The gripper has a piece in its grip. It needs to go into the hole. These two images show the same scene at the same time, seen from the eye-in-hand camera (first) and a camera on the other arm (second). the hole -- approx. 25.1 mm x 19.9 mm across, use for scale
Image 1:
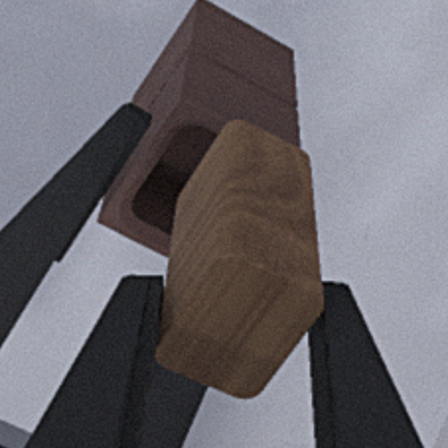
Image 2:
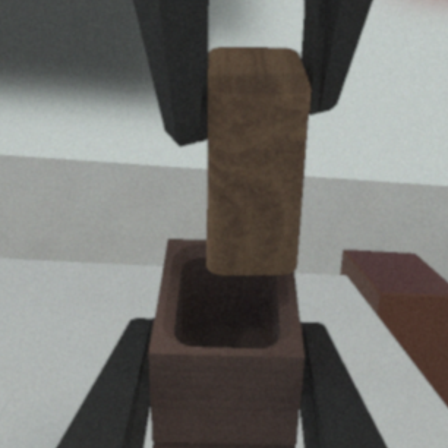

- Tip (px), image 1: (243, 181)
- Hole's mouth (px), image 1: (198, 194)
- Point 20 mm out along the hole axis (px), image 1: (190, 261)
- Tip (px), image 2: (249, 238)
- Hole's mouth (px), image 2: (228, 291)
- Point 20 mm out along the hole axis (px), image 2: (230, 206)
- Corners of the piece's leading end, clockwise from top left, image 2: (207, 206), (286, 206), (299, 275), (206, 276)
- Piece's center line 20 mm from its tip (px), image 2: (253, 155)
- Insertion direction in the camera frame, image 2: [-0.02, 0.92, 0.39]
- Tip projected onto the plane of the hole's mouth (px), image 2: (248, 258)
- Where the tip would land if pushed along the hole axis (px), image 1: (244, 166)
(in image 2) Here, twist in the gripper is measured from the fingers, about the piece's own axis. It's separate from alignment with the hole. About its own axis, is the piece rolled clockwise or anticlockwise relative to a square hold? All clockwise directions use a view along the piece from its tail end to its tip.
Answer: Clockwise
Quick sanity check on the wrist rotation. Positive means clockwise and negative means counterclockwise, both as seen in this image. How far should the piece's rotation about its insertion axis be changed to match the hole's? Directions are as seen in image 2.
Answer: 2°
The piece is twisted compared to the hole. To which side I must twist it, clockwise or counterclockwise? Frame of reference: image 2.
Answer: Clockwise
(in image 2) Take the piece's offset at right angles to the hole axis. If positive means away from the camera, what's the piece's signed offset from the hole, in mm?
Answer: +10.2 mm
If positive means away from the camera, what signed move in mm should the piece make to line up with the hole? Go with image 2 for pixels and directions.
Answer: -10.2 mm
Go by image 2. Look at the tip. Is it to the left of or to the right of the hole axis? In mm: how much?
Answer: 4.0 mm right
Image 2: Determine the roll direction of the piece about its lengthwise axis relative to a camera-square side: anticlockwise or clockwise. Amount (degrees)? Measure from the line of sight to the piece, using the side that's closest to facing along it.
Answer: 4 degrees anticlockwise
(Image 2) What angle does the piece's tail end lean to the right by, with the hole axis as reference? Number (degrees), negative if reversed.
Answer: 0
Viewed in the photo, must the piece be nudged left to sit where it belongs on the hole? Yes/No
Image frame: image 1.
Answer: Yes
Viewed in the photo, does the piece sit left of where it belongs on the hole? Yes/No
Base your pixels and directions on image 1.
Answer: No
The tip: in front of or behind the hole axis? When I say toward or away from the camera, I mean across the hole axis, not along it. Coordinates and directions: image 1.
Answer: In front
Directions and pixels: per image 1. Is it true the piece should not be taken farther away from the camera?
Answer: No
